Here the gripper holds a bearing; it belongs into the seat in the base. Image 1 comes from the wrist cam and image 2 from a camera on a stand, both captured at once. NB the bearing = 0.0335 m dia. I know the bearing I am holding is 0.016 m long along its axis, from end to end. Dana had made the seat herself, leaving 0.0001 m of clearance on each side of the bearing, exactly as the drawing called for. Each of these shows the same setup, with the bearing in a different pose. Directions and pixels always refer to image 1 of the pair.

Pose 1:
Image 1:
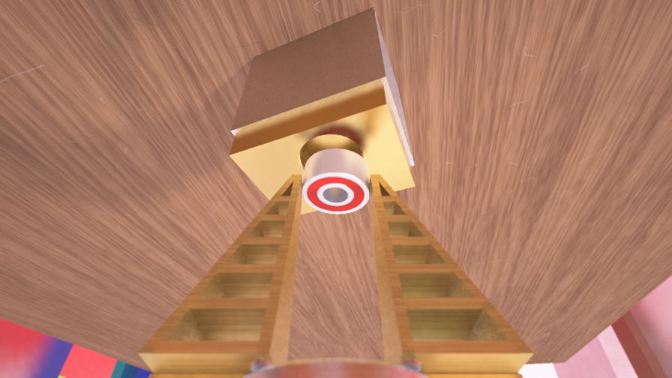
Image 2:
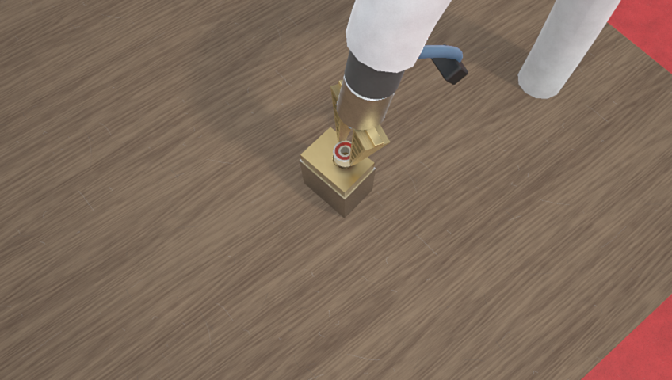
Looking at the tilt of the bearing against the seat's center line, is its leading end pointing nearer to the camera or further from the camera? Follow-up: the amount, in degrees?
2° nearer
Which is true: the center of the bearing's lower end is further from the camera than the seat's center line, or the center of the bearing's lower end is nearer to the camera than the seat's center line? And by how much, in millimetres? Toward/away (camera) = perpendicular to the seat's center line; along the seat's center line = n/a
0.5 mm nearer
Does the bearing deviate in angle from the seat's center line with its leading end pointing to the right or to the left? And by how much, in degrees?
3° right
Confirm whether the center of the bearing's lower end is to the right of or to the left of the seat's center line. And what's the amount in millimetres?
3.1 mm right
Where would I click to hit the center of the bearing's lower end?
[337, 171]

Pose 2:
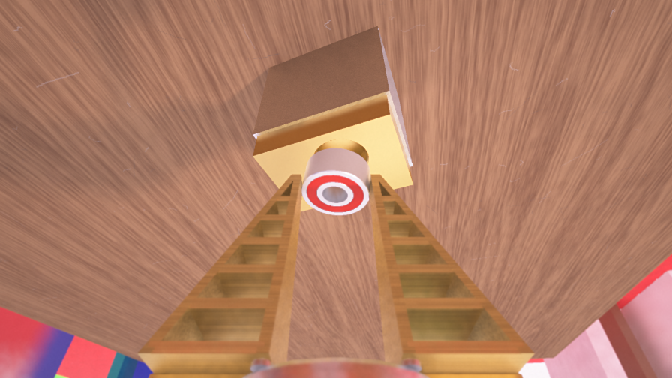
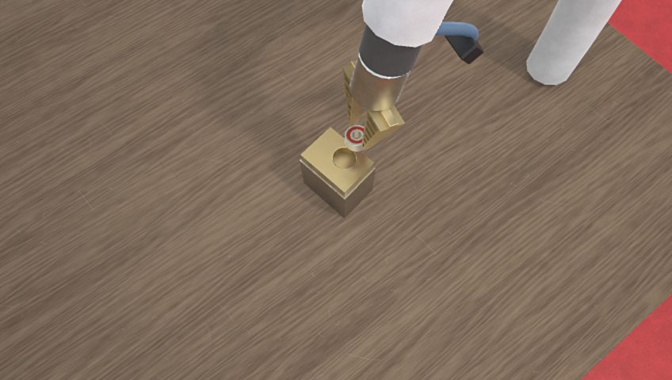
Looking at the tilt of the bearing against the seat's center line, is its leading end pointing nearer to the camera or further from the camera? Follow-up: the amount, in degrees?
1° further
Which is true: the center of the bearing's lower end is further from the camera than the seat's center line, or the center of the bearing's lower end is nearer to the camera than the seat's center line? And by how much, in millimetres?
20.3 mm nearer
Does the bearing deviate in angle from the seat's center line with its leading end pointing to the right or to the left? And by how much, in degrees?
6° right
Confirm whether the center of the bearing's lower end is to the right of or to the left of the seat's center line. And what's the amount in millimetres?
1.7 mm left
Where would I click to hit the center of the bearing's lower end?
[338, 172]
